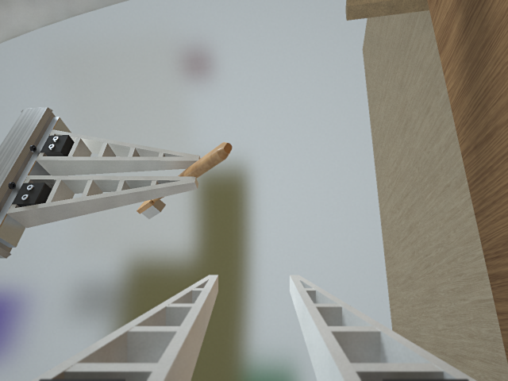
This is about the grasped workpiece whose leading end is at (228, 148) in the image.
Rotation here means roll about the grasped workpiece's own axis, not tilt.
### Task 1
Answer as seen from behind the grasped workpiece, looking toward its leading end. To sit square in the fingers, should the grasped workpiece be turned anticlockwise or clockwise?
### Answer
clockwise
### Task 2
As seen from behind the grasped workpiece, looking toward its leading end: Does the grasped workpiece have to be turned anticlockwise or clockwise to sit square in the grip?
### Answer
clockwise
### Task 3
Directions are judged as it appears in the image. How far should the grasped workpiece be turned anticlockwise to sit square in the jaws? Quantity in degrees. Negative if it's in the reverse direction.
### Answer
20
